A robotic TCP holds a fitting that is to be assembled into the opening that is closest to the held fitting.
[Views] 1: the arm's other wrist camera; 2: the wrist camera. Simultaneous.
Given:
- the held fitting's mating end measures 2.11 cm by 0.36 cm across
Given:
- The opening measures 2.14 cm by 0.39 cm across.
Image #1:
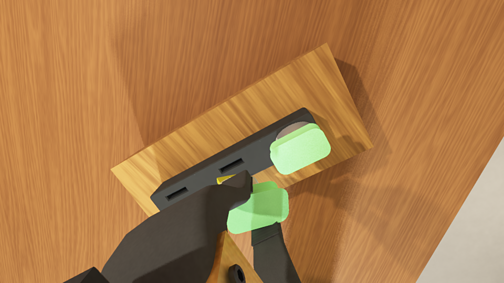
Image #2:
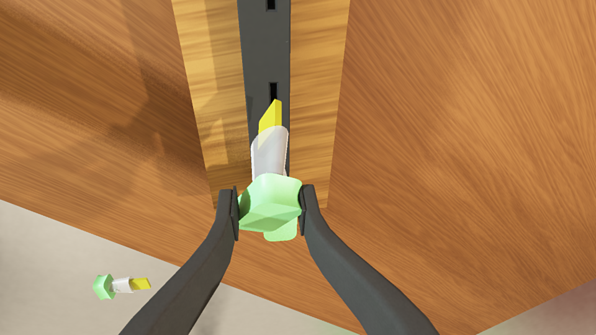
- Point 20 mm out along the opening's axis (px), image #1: [227, 176]
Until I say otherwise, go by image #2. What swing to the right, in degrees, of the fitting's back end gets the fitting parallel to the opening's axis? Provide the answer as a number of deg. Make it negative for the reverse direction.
6
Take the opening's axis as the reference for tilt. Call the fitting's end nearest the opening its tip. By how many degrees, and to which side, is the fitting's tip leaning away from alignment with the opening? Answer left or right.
6 degrees, right
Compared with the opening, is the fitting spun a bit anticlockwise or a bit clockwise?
clockwise
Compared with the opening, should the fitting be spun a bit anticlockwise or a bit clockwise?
anticlockwise
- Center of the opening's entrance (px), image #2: [274, 101]
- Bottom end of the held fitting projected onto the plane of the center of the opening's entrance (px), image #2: [268, 100]
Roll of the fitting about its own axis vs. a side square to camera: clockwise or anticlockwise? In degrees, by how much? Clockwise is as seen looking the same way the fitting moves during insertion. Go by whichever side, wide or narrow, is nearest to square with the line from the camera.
Clockwise, 24°
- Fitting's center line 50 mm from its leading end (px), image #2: [267, 194]
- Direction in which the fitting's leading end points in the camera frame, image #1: [-0.34, -0.15, 0.93]
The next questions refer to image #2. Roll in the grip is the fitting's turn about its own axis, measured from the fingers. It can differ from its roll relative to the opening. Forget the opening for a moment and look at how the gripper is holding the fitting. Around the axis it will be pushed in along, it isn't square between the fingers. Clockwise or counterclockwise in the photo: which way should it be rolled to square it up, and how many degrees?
counterclockwise, 26 degrees
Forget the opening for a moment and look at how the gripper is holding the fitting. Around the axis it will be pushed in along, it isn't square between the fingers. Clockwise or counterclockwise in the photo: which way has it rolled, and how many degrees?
clockwise, 26 degrees
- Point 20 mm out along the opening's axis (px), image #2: [275, 115]
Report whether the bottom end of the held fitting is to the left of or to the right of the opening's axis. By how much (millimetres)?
Left, 3 mm
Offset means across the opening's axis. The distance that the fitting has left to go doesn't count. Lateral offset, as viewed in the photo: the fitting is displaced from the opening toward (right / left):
Left
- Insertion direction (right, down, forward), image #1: [0.07, -0.32, 0.95]
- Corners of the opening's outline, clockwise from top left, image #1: [219, 169], [240, 158], [243, 162], [222, 172]
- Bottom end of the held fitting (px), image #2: [269, 111]
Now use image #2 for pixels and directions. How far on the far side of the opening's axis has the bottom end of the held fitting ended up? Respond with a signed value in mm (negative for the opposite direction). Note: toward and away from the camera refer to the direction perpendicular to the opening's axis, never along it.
-1
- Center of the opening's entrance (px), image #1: [231, 165]
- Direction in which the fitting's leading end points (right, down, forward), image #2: [-0.03, -0.87, 0.50]
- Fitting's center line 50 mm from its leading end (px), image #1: [251, 202]
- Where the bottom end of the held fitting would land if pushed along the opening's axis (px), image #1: [232, 168]
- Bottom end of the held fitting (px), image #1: [229, 177]
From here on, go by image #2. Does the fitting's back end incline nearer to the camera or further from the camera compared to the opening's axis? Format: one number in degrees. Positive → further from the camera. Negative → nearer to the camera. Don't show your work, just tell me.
25
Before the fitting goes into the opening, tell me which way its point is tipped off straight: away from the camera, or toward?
Toward
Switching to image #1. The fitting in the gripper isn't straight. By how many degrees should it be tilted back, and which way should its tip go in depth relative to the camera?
17°, tip toward the camera
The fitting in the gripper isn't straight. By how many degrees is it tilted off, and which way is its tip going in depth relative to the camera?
17°, tip away from the camera
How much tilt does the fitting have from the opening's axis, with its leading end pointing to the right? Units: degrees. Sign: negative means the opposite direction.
-19
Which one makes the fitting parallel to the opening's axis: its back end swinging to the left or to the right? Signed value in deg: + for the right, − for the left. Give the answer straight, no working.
-19
